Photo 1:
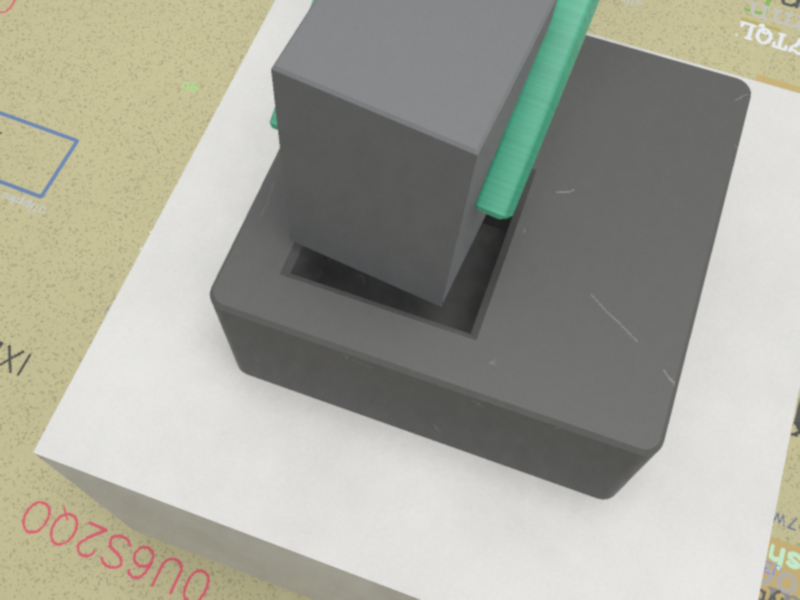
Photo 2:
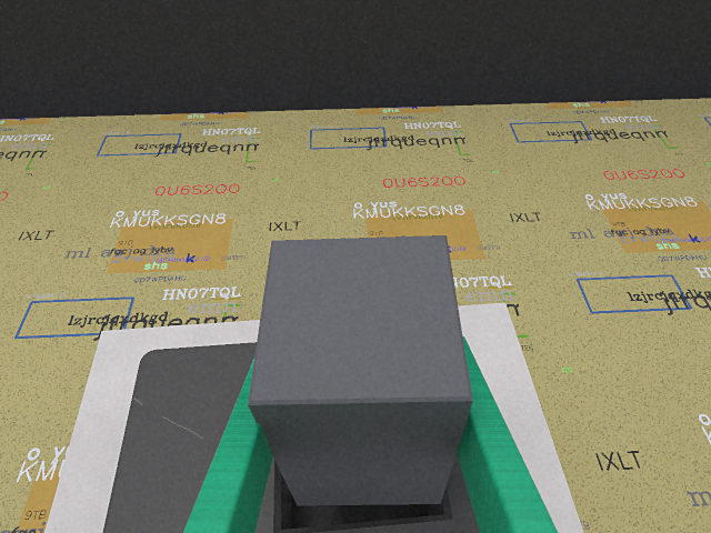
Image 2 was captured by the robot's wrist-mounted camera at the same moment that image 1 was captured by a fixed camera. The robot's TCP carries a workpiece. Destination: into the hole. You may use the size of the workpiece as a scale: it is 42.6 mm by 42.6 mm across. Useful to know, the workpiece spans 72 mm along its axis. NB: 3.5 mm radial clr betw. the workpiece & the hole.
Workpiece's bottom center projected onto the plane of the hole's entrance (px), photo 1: (399, 214)
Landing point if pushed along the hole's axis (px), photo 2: (367, 439)

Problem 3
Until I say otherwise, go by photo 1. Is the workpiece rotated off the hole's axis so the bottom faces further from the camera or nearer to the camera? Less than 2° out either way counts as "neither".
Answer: neither

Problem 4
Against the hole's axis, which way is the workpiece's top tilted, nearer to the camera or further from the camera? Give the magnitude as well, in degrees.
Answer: 1° nearer

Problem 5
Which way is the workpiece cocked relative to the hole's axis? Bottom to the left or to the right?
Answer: Left

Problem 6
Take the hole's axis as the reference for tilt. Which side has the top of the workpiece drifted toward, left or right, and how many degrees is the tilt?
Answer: Right, 2°
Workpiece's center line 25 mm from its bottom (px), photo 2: (365, 402)
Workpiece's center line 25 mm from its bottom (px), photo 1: (405, 157)
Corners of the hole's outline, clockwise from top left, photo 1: (357, 120), (527, 173), (471, 331), (289, 270)
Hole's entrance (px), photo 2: (356, 438)
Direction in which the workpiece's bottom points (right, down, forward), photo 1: [-0.05, 0.40, 0.91]
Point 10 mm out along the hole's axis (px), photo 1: (412, 201)
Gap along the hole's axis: 4 mm
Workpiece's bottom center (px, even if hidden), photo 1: (399, 208)

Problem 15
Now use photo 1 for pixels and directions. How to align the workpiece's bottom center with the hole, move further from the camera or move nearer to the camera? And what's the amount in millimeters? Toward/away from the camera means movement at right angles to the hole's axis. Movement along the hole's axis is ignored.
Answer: 2 mm nearer

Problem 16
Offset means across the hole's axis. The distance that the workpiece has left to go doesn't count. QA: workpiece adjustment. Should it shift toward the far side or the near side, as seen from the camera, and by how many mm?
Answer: Near side, 2 mm
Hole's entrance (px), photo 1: (411, 220)

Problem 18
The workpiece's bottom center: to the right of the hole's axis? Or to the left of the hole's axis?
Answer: Left

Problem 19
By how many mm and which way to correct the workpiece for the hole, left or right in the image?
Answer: 3 mm right
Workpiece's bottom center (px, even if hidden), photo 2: (367, 435)
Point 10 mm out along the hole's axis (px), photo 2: (356, 426)
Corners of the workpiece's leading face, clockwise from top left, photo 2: (308, 378), (425, 376), (437, 502), (299, 503)

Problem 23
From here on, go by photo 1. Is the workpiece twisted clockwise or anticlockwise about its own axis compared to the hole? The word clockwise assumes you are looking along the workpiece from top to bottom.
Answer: Clockwise

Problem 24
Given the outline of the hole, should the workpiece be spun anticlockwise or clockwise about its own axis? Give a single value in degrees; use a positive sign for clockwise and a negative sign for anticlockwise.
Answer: -5
